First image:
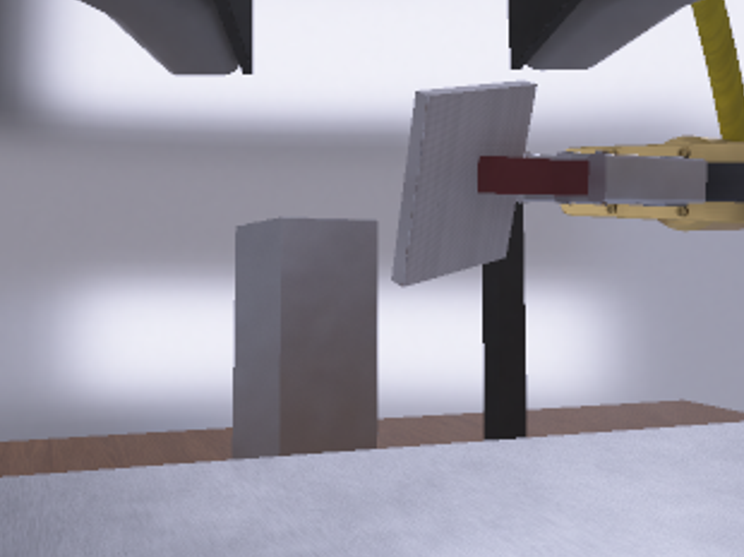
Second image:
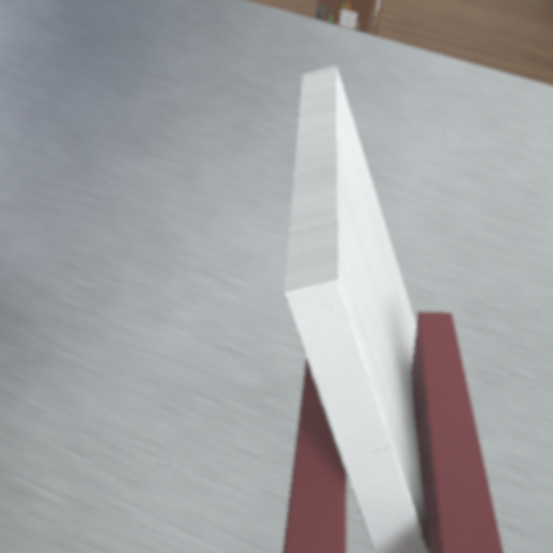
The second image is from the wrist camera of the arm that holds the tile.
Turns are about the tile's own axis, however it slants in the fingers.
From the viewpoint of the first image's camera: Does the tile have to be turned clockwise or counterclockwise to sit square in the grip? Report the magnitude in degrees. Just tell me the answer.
19° counterclockwise
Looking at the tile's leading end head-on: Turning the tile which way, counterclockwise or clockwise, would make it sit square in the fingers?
Counterclockwise
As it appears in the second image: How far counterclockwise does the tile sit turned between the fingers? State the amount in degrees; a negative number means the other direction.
19
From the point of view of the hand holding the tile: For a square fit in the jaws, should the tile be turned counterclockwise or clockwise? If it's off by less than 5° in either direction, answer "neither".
Clockwise
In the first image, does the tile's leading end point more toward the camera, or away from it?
Toward
